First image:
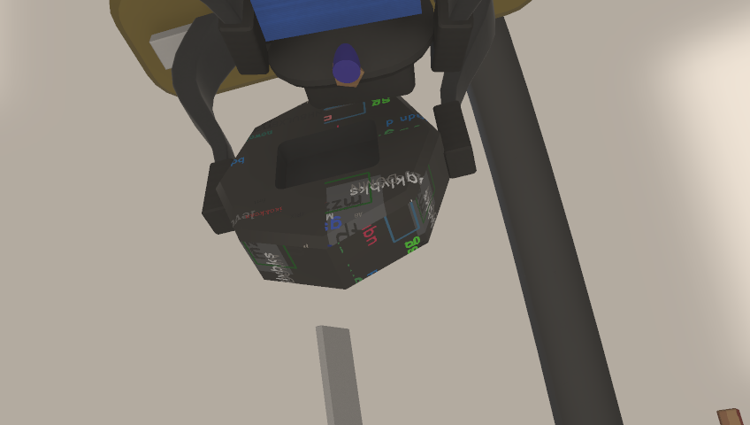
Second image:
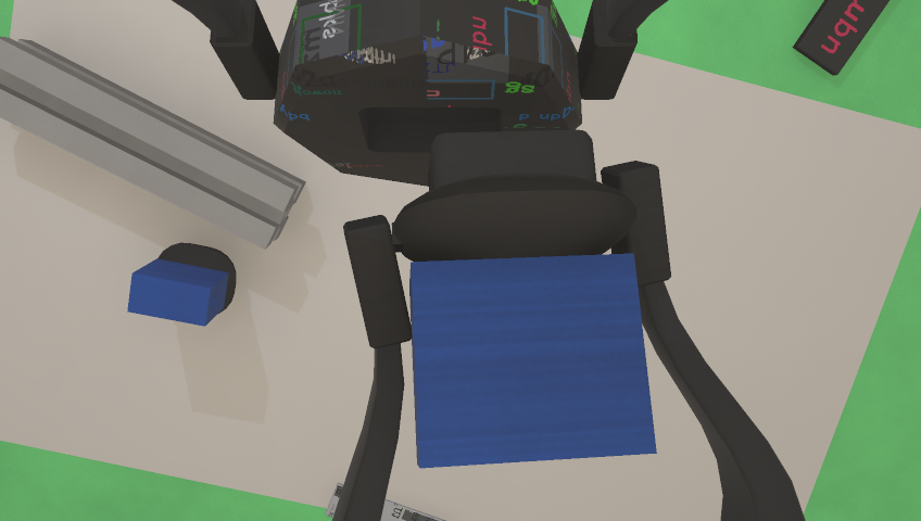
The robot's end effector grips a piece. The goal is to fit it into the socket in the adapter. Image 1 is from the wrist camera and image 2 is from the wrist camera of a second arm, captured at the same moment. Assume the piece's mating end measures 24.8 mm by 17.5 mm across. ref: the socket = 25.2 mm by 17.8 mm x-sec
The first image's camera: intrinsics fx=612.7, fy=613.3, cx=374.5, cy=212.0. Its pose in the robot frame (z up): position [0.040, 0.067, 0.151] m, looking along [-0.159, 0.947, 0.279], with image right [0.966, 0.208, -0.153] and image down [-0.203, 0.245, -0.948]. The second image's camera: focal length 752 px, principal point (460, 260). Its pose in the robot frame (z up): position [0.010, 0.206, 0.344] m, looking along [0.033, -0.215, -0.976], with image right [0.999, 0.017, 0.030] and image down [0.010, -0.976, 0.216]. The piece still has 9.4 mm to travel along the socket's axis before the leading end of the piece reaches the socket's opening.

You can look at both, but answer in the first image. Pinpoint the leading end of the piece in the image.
(363, 79)
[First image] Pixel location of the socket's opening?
(326, 153)
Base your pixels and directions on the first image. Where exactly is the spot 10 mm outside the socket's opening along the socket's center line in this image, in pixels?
(312, 120)
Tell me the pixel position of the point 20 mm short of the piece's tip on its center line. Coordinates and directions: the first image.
(343, 4)
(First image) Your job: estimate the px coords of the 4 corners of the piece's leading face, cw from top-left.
(317, 67), (410, 51), (413, 93), (312, 110)
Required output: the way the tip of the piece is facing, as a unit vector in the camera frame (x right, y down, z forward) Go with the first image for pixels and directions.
[0.19, 0.64, 0.74]
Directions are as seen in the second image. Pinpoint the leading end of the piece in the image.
(506, 151)
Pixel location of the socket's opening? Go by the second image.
(433, 131)
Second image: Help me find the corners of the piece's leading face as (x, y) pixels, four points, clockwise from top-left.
(435, 133), (590, 129), (566, 167), (431, 171)
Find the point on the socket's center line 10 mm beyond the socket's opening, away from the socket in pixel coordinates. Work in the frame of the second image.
(432, 182)
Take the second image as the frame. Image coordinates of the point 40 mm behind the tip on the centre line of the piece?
(525, 402)
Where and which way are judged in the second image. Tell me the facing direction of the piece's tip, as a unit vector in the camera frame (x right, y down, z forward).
[-0.06, -0.97, 0.23]
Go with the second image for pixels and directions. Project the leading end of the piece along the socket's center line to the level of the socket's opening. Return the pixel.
(505, 99)
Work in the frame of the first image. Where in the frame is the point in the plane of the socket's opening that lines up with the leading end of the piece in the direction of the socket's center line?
(373, 111)
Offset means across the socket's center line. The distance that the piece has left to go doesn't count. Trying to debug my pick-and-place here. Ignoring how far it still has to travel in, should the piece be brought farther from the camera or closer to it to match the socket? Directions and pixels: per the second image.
Farther
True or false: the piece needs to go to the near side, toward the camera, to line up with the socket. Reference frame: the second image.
False
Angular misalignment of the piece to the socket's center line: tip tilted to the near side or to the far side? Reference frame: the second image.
Near side
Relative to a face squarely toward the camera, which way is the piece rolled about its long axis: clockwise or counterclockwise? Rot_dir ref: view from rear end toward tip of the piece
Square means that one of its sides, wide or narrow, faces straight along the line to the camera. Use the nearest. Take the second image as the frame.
Clockwise
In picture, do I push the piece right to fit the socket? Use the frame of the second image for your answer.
No
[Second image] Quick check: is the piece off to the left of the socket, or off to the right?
It's off to the right.
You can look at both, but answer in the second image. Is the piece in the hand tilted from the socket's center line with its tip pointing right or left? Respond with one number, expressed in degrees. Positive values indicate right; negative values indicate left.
-3
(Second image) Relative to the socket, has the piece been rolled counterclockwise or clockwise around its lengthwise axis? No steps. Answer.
Clockwise
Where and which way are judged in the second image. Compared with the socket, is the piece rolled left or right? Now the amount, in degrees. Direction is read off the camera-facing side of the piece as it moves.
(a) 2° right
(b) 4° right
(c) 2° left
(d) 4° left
b
